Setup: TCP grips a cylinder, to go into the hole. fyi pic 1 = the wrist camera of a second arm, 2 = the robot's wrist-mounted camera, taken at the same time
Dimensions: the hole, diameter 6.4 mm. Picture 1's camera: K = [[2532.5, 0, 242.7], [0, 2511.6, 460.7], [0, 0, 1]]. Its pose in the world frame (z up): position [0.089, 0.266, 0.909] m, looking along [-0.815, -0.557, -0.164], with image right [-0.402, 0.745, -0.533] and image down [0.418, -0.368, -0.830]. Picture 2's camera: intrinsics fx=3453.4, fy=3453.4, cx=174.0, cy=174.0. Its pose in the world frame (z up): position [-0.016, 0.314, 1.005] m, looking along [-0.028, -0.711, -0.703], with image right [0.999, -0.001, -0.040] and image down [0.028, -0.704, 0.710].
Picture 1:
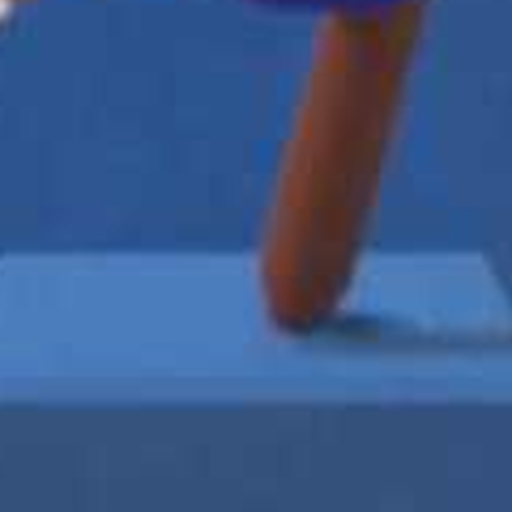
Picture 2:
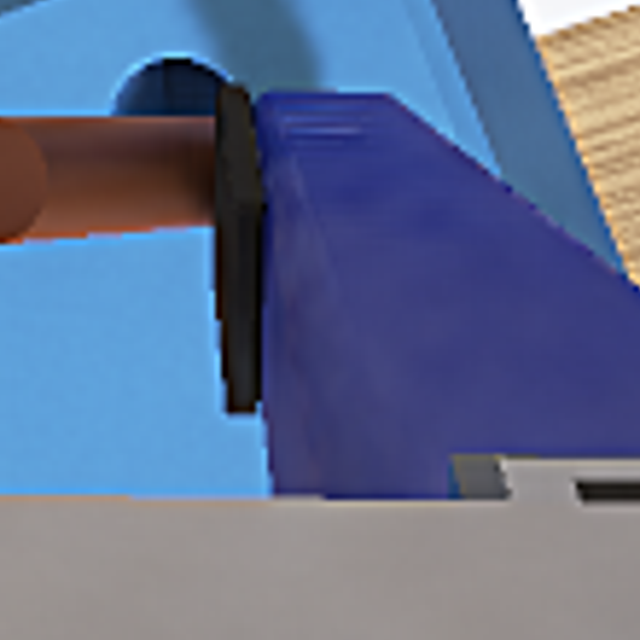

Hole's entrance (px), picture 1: [363, 321]
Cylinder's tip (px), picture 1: [289, 330]
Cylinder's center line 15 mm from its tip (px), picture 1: [372, 28]
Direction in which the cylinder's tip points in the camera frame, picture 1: [-0.25, 0.94, 0.21]
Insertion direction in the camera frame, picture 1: [0.00, 0.97, 0.26]
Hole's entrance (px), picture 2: [177, 126]
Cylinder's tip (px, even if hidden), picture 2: [313, 166]
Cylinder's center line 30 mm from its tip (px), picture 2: [60, 178]
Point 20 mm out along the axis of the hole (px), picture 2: [66, 239]
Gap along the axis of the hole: 1 mm
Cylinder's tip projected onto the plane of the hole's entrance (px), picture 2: [317, 162]
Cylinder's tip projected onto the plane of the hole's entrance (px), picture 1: [289, 345]

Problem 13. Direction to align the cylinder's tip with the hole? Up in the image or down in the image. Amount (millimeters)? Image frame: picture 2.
Up, 1 mm

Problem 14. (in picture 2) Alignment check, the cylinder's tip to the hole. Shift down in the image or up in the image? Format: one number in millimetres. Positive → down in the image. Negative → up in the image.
-1

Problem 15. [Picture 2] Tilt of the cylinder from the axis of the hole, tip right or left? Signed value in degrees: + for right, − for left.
8

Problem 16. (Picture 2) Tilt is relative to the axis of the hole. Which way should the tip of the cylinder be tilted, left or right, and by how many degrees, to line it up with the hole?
Left, 8 degrees

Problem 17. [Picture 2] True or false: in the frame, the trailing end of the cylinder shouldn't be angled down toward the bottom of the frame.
False

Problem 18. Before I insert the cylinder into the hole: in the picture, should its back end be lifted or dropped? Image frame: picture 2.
Dropped

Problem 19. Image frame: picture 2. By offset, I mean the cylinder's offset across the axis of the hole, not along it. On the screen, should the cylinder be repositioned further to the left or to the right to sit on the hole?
It should be repositioned further to the left.

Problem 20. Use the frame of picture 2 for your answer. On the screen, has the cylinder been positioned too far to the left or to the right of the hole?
It has been positioned too far to the right.
